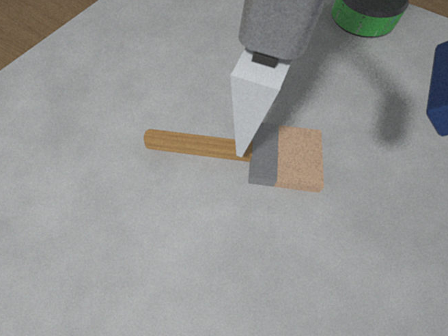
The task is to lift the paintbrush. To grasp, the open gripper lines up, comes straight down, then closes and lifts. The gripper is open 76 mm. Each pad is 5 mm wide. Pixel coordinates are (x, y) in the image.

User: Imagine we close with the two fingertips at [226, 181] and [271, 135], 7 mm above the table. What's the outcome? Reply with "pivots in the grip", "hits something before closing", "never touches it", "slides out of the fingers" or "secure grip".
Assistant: hits something before closing
